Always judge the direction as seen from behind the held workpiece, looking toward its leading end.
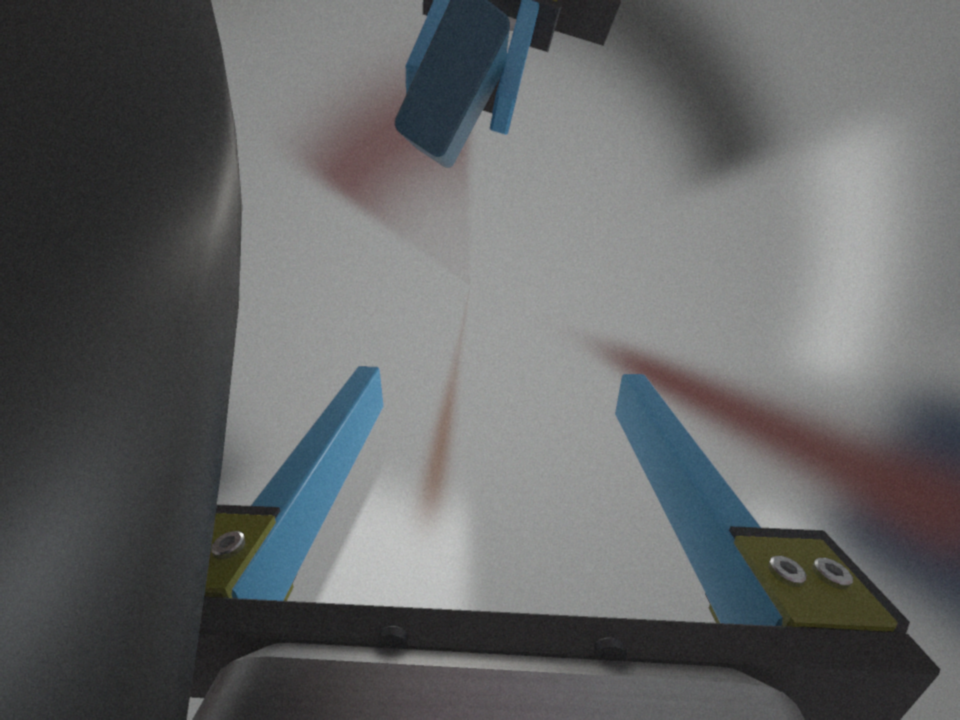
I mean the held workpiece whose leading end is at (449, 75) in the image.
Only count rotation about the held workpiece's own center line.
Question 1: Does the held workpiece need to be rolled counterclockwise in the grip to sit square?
no
